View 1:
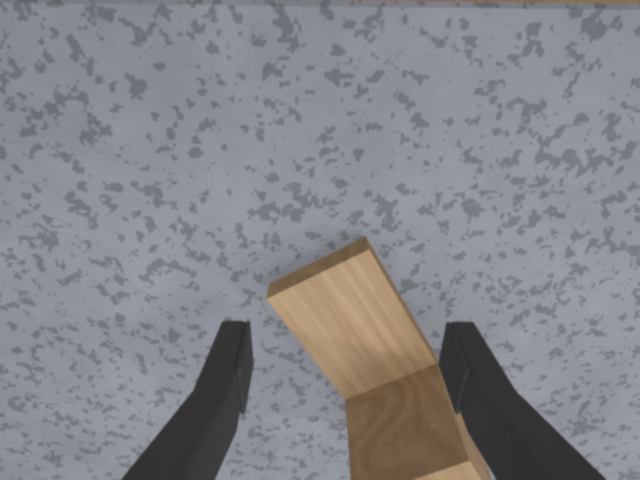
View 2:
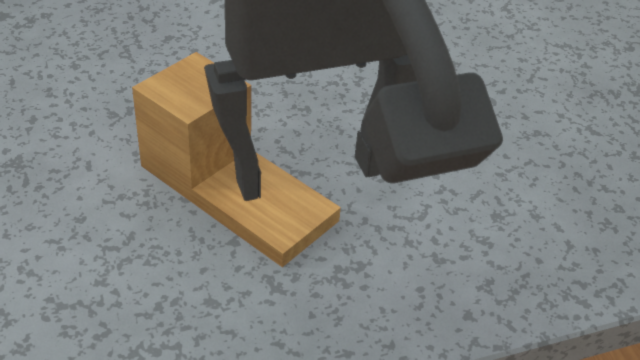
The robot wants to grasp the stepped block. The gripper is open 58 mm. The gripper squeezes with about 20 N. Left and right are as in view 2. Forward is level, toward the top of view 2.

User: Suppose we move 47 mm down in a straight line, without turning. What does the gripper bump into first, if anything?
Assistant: Nothing
